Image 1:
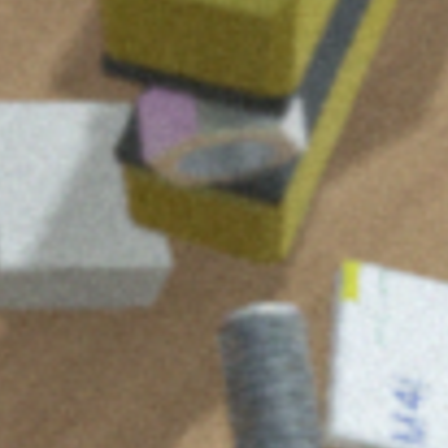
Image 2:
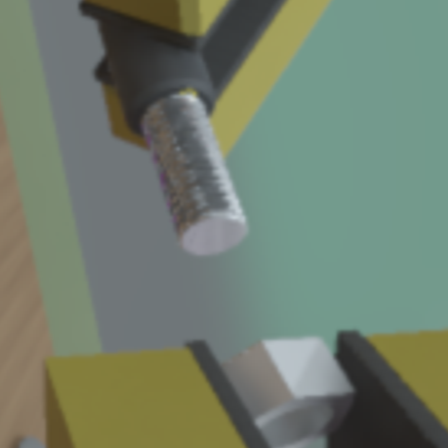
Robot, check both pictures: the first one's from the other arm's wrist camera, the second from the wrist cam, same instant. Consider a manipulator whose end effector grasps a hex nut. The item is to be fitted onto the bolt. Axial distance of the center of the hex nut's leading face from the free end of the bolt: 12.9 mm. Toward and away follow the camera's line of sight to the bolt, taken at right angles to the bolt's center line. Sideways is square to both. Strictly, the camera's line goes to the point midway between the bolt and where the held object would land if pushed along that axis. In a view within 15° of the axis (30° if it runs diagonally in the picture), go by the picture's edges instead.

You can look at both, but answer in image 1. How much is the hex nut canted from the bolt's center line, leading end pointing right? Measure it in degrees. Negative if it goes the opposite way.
-1

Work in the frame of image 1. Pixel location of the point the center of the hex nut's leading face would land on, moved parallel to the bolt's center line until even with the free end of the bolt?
(248, 323)

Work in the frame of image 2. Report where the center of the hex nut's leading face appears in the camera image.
(257, 371)

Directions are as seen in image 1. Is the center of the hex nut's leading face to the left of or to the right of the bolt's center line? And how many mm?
left, 1 mm

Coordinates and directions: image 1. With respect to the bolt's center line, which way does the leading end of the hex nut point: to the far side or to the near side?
far side

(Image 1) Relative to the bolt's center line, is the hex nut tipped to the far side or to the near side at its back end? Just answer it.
near side

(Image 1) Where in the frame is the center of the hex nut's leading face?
(225, 159)

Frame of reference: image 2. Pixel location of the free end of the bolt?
(213, 236)

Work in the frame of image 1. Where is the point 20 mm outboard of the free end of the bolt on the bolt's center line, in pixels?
(223, 74)

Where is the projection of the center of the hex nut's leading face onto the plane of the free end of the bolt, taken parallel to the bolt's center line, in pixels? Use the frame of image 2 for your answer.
(213, 240)

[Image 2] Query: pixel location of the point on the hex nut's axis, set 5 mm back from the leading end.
(289, 427)

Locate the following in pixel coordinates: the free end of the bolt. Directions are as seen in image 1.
(259, 322)

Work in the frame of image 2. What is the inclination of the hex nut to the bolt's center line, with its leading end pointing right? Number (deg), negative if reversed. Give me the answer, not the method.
-10

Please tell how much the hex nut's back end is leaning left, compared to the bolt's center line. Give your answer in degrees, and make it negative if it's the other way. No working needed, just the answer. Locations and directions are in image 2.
-10
